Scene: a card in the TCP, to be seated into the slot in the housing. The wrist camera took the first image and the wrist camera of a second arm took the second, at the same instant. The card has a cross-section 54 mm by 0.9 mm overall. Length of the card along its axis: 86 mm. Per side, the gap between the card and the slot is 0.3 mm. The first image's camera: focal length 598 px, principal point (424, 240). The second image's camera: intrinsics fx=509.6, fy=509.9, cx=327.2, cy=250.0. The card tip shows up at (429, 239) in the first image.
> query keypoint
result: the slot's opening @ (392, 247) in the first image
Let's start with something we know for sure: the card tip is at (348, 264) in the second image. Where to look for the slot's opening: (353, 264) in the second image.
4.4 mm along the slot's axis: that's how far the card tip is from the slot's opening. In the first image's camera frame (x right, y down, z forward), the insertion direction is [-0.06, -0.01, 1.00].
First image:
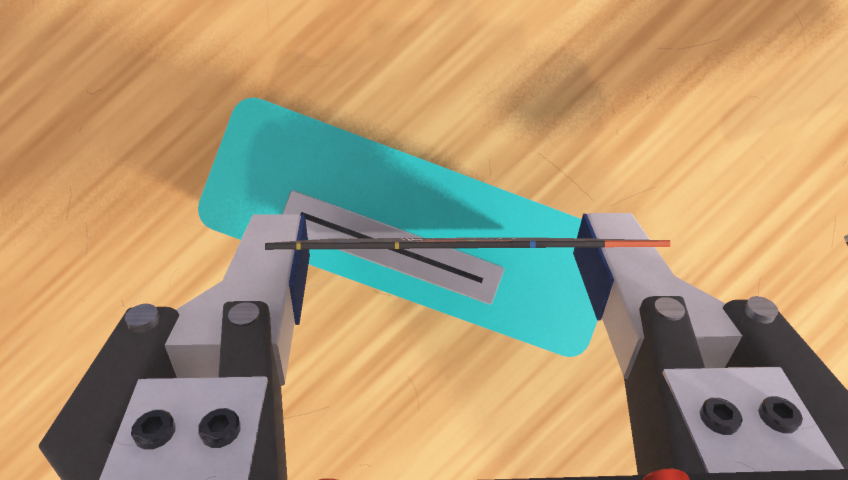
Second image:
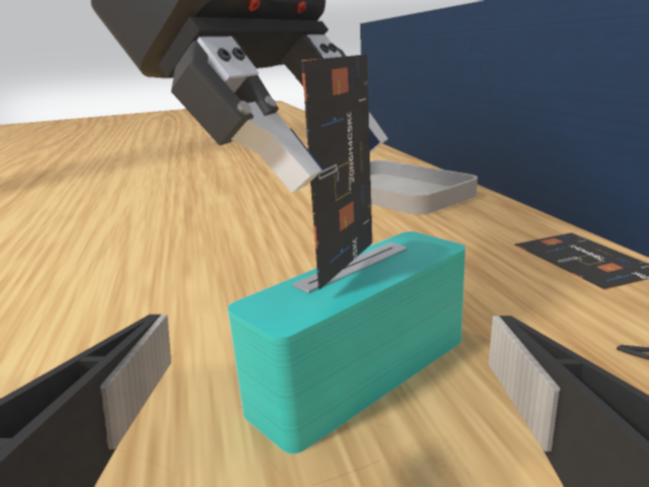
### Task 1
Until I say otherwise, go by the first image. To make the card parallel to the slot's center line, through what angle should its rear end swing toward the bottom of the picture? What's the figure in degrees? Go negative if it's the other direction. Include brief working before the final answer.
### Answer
Tip at (429, 239)
50 mm back along its center line: (446, 241)
If it were straight, that would be at (446, 241)
The difference has a component of 0.0 px toward the top of the picture
At about 5.2 px/mm, that's 0.0 / 5.2 = 0.0 mm
Its rear end leans asin(0.0 / 50) = 0° that way
Answer: 0

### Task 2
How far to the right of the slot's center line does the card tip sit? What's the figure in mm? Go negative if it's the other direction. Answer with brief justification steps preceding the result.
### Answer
Tip at (429, 239), slot at (392, 247)
Gap along the axis ≈ 4.4 mm
Pushed straight in, it lands at (428, 239)
Its miss has a component of 36.2 px to the right
Scale that way ≈ 3.54 px/mm
Offset = 36.2 / 3.54 = 10.2 mm
Answer: 10.2

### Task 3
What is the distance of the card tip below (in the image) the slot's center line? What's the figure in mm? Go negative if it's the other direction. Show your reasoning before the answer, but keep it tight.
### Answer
Tip at (429, 239), slot at (392, 247)
Gap along the axis ≈ 4.4 mm
Pushed straight in, it lands at (428, 239)
Its miss has a component of 8.5 px toward the top of the picture
Scale that way ≈ 3.54 px/mm
Offset = 8.5 / 3.54 = 2.4 mm
Answer: -2.4

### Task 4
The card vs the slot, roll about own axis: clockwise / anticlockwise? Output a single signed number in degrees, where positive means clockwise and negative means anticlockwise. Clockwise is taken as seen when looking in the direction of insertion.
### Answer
-20

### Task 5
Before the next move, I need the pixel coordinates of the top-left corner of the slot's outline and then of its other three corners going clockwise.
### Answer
(303, 212), (481, 277), (479, 282), (301, 217)

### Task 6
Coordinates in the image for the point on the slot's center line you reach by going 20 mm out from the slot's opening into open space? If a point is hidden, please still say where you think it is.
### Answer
(392, 249)

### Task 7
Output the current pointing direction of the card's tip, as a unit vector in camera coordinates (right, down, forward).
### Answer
[-0.06, -0.01, 1.00]

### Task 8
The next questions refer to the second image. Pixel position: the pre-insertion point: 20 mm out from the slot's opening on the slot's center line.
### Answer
(351, 223)

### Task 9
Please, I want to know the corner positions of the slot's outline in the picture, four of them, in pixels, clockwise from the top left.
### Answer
(308, 282), (390, 247), (392, 248), (310, 283)

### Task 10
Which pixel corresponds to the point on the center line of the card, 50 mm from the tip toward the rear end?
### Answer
(342, 151)

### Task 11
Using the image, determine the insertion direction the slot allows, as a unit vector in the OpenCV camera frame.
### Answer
[0.06, 0.93, 0.37]

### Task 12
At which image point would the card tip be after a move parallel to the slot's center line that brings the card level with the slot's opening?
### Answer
(348, 273)
